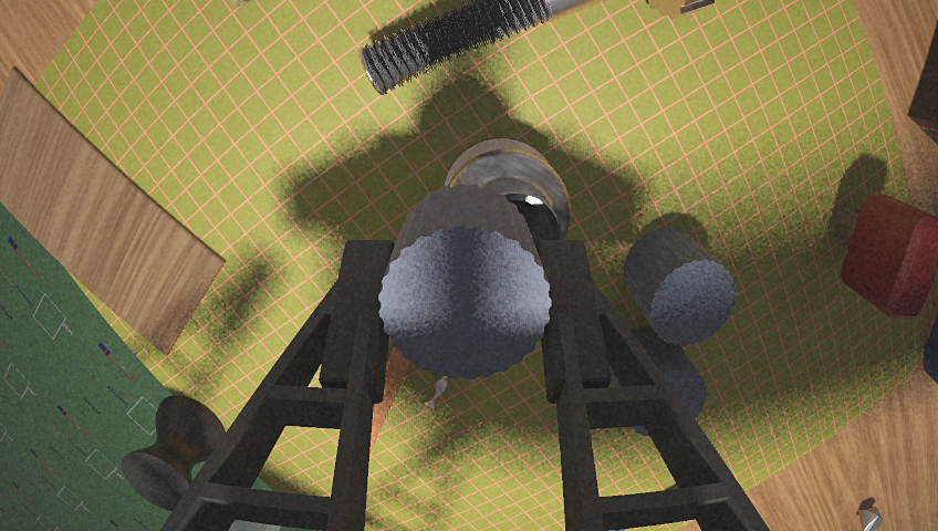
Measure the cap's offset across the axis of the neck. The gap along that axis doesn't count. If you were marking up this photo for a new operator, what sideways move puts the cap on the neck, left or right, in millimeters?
Right, 12.0 mm
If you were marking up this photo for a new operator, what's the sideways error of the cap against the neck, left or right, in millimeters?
Left, 12.0 mm
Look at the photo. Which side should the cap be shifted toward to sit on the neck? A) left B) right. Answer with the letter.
B
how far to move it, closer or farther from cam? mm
farther, 2.5 mm
